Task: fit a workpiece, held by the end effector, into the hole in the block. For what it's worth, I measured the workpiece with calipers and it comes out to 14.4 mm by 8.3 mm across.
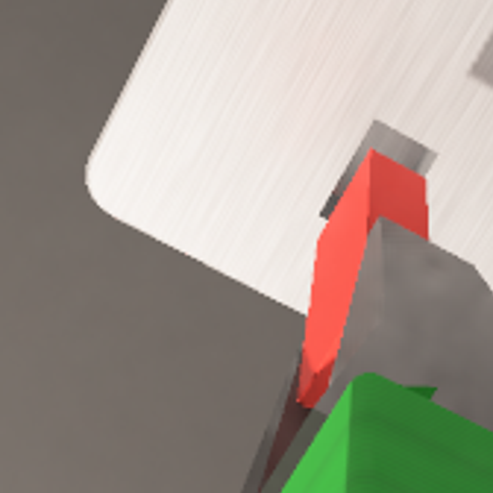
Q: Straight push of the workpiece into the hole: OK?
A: Not yet. Shift the workpiece 0.8 mm right and 2.3 mm to the far side. Then push it straight in.
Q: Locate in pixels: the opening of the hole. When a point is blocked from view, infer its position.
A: (378, 184)
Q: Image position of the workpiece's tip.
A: (371, 208)
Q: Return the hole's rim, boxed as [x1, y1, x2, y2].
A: [318, 118, 439, 249]
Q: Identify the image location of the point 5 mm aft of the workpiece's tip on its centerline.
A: (370, 222)
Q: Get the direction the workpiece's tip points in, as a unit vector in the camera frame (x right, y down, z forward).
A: [-0.01, -0.47, 0.88]
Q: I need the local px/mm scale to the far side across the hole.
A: 6.8
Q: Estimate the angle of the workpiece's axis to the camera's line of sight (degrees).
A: 21
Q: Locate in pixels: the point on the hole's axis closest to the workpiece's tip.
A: (376, 225)
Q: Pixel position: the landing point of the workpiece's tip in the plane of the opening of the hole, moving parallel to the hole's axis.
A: (373, 168)
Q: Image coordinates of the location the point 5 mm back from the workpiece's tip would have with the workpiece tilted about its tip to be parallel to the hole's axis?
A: (370, 222)
